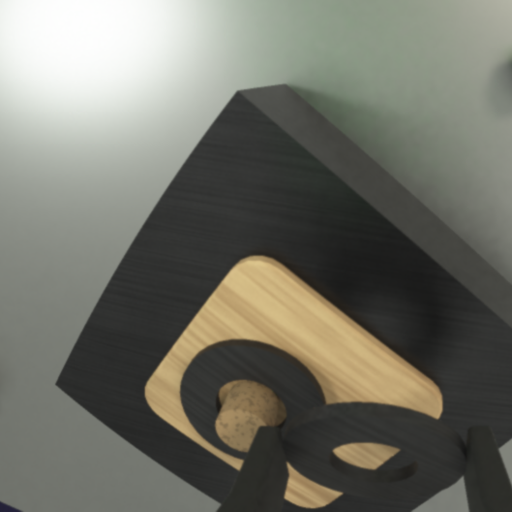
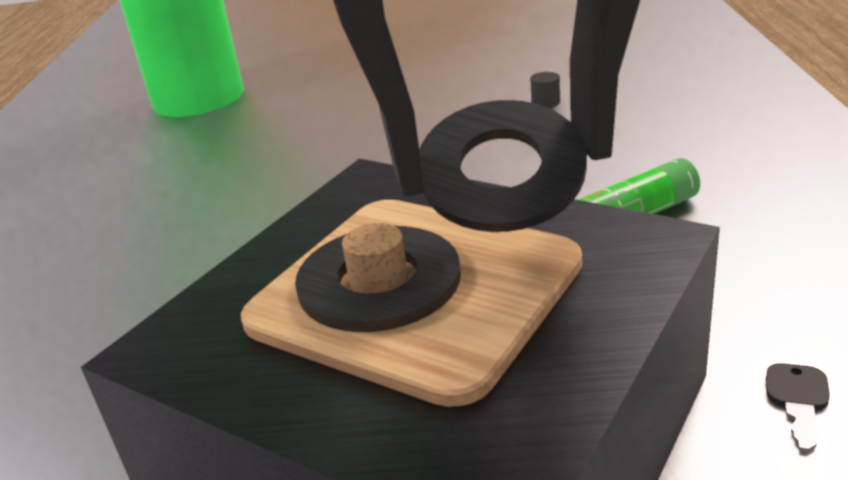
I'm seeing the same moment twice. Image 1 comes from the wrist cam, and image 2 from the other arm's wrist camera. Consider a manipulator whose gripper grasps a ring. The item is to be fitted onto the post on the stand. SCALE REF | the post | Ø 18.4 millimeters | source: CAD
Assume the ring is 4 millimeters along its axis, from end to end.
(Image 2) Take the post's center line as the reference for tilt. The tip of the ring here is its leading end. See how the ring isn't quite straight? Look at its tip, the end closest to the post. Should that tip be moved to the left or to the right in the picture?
Left
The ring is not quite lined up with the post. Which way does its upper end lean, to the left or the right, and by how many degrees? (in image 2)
To the left, 2°
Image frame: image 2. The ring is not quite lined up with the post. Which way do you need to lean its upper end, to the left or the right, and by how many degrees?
To the right, 2°
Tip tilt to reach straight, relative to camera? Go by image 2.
19° toward the camera.
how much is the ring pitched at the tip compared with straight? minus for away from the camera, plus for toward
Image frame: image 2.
-19°
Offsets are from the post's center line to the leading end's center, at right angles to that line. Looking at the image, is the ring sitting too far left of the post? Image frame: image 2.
No
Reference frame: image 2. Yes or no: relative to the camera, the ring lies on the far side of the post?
Yes
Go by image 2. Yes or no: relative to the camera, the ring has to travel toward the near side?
Yes
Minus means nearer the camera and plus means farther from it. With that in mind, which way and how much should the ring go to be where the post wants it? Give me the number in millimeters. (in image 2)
-11.7 mm
